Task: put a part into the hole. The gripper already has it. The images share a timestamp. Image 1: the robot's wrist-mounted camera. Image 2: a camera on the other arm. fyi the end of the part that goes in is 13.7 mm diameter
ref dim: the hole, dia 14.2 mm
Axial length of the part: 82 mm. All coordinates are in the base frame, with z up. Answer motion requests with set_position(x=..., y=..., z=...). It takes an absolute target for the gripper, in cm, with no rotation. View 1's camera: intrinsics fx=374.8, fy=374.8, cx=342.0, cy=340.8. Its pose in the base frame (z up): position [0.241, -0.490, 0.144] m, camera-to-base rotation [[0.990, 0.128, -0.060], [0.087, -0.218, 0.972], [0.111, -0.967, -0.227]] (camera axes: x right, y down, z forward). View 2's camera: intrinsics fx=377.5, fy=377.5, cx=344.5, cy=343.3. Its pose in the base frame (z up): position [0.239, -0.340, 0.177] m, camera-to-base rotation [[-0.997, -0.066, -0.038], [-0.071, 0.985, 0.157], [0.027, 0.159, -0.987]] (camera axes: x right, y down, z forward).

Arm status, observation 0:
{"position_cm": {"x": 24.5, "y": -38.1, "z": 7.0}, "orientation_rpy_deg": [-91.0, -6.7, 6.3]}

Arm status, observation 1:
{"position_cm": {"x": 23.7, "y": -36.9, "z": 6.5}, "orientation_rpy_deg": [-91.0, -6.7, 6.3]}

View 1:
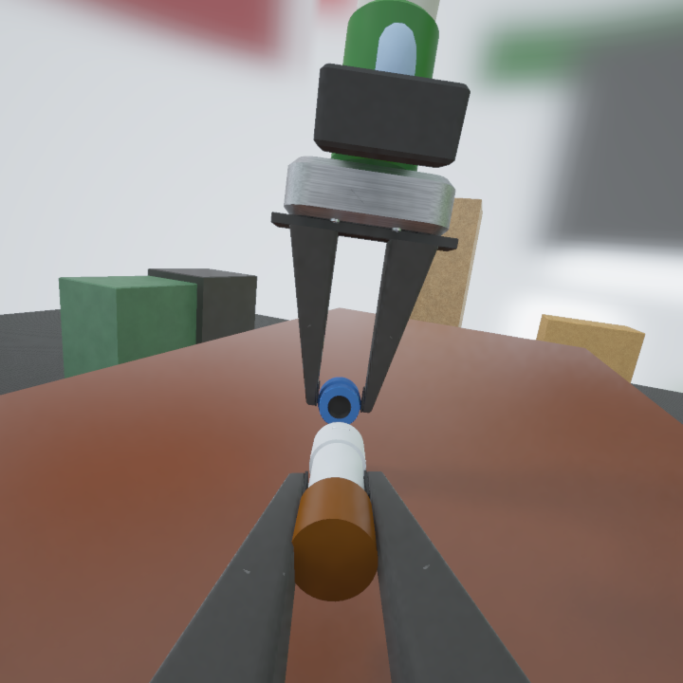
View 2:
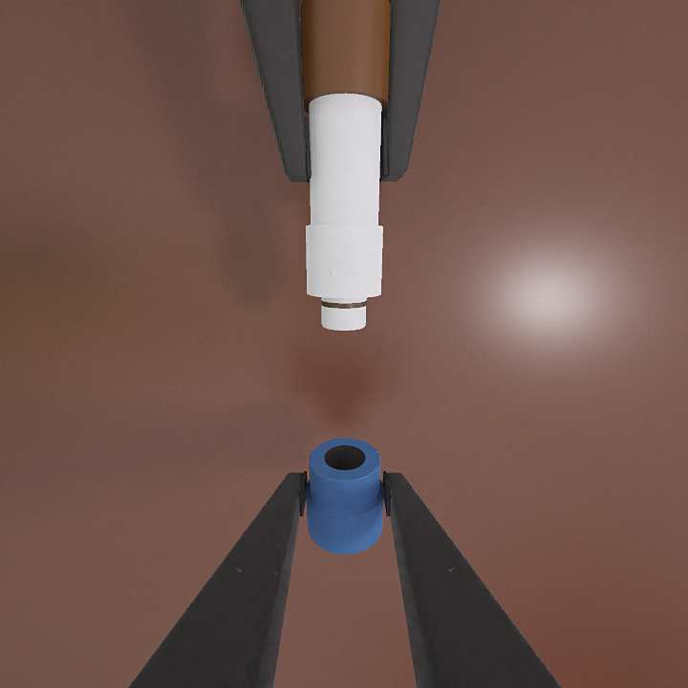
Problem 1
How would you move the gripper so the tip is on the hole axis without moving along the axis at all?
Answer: set_position(x=23.7, y=-36.8, z=6.9)
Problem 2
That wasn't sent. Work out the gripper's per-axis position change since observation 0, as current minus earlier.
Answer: {"x": -0.8, "y": 1.2, "z": -0.5}
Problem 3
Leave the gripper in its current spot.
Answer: set_position(x=23.7, y=-36.9, z=6.5)
